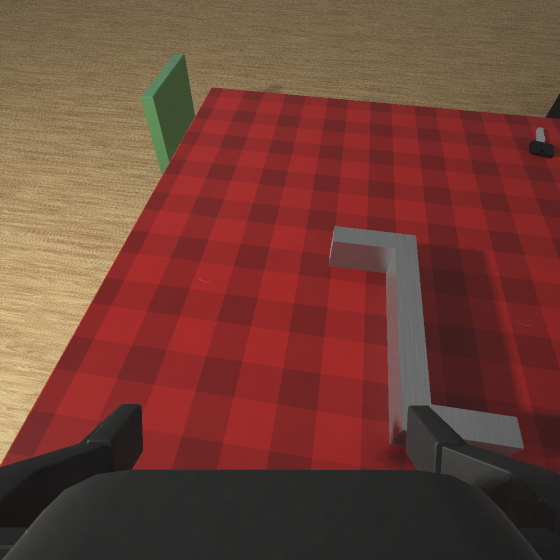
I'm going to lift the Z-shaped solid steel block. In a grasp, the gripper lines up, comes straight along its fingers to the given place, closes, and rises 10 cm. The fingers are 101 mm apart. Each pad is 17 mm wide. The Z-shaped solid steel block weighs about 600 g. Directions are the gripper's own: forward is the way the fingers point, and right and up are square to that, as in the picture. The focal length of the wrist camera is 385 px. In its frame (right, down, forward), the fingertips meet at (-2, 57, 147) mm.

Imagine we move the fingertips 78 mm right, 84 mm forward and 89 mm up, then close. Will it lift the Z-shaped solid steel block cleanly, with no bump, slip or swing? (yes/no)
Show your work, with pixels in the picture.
Open fingertips: (324, 207) and (499, 209)
Their height above the table: 60 mm
Way in: clear.
Between the pads: nothing. They close 41 mm to the side of it.
Answer: no
